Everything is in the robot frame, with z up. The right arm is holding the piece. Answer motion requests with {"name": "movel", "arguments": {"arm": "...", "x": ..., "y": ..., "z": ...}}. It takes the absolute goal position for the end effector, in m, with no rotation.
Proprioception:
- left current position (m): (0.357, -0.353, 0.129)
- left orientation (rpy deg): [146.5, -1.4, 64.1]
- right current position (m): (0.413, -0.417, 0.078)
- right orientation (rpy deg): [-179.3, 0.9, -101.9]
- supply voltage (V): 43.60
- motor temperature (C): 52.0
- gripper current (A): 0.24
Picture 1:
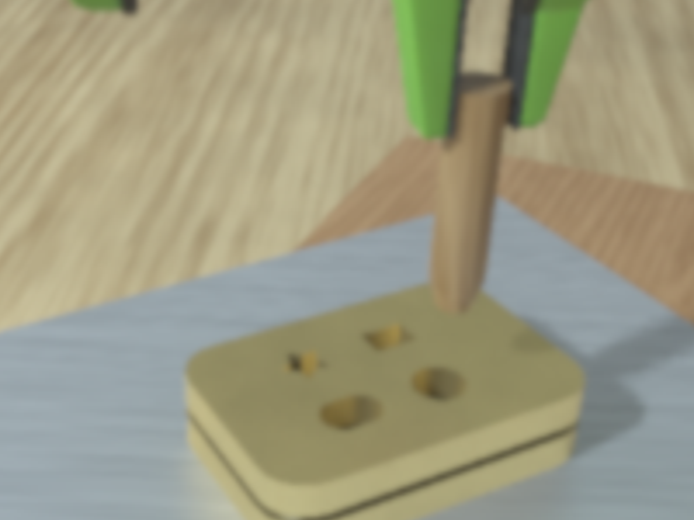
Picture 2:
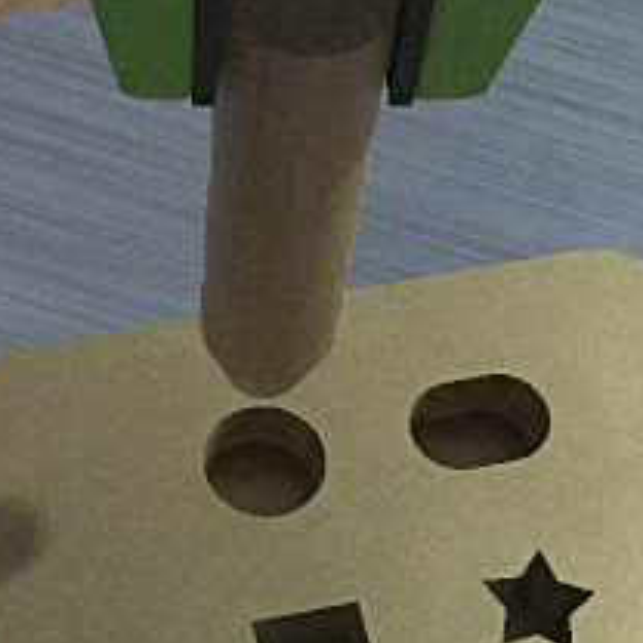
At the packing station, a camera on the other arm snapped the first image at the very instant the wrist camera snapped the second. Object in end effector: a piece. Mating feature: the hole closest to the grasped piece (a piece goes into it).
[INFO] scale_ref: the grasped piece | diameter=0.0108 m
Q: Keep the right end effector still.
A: {"name": "movel", "arguments": {"arm": "right", "x": 0.413, "y": -0.417, "z": 0.078}}
